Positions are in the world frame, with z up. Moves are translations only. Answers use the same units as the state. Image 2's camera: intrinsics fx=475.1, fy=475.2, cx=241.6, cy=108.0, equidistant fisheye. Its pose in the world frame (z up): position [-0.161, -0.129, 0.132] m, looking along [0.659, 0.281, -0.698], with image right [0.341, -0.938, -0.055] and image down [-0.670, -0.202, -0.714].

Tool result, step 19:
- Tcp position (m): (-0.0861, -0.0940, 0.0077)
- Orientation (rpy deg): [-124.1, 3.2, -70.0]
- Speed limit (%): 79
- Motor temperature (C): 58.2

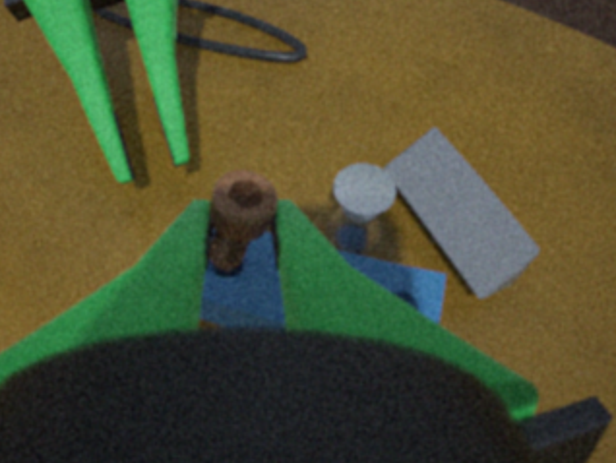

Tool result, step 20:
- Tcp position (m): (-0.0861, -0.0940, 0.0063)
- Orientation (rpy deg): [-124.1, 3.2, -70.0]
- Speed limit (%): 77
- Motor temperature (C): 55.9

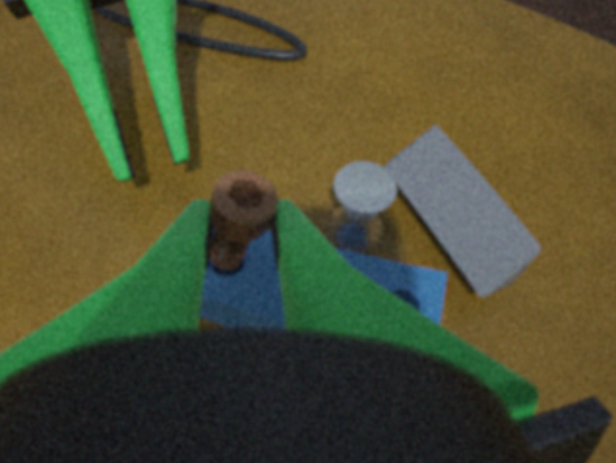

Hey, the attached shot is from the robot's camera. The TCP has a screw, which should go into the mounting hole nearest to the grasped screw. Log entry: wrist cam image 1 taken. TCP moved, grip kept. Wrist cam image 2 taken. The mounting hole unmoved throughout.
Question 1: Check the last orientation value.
[-124.1, 3.2, -70.0]
